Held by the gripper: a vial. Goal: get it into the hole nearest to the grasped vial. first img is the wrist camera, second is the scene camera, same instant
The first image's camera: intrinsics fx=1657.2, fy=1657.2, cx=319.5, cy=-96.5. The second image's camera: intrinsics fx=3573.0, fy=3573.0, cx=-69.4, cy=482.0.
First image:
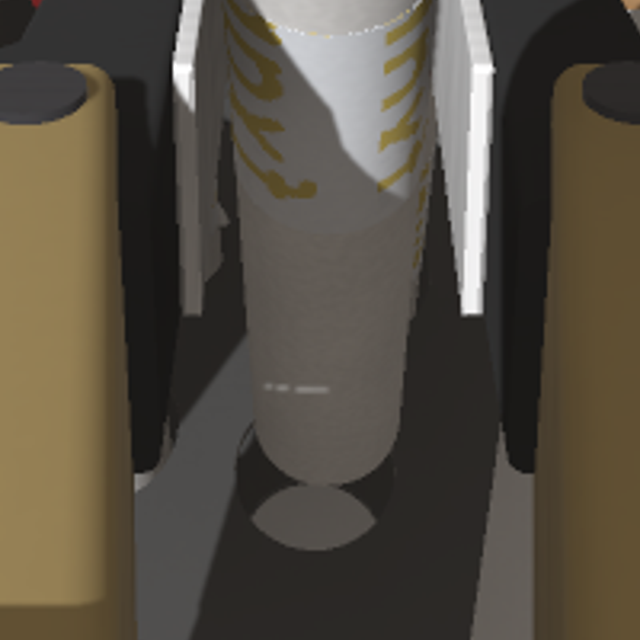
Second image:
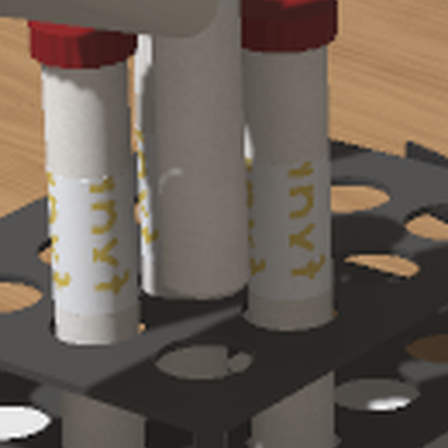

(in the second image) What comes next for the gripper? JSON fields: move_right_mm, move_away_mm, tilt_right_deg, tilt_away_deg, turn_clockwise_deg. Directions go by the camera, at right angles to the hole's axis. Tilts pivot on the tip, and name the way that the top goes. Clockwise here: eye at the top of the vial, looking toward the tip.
{"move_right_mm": -0.8, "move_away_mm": 0.7, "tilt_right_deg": 0, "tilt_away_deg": -1, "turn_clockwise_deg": 0}
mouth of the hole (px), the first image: (314, 468)
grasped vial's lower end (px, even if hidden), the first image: (326, 418)
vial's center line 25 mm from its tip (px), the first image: (327, 286)
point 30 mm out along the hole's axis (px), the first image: (317, 328)
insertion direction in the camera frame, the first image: [-0.01, 0.65, 0.76]
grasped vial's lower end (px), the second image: (206, 283)
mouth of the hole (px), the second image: (204, 357)
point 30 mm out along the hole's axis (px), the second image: (197, 174)
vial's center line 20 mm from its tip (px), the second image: (201, 159)
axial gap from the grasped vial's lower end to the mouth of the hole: 12.6 mm
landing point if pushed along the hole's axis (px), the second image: (209, 359)
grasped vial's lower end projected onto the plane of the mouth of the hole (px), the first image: (324, 471)
